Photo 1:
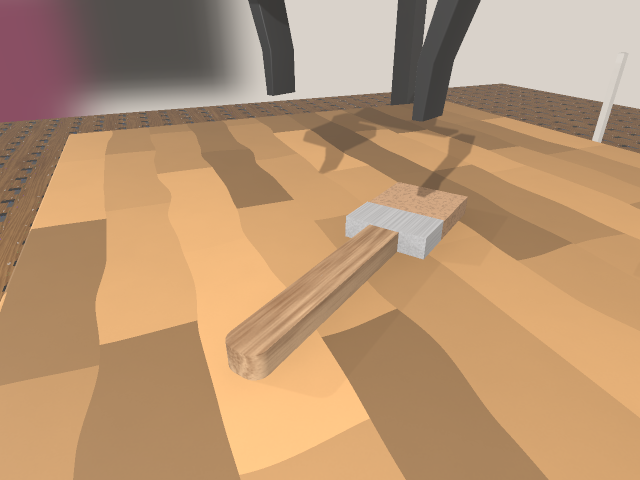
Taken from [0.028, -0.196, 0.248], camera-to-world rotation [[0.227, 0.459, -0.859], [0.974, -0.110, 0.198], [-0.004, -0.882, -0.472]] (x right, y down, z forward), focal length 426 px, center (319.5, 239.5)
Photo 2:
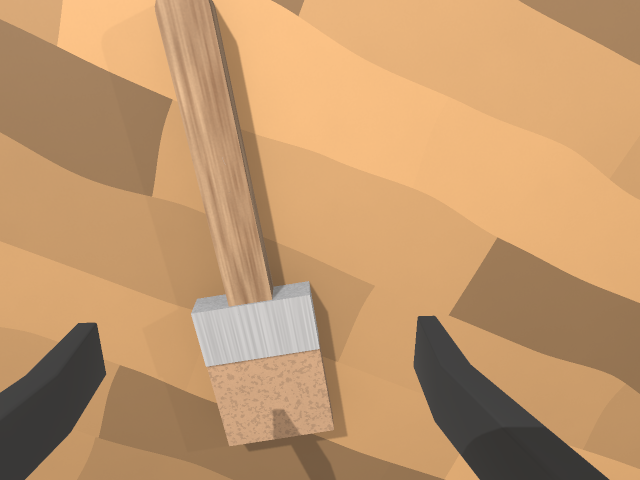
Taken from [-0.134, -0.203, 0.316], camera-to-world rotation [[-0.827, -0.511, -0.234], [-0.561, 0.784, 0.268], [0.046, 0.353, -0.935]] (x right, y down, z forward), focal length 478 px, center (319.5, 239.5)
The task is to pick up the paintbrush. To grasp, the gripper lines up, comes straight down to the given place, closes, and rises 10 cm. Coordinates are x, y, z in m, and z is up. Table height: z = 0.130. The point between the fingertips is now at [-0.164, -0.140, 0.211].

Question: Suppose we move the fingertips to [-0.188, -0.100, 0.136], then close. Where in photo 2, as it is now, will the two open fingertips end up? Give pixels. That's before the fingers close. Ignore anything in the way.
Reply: [179, 343] and [363, 339]

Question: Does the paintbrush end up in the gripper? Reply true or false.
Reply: true

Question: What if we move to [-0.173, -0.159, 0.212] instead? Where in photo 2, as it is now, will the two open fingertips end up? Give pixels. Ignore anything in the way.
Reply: [170, 312] and [492, 305]
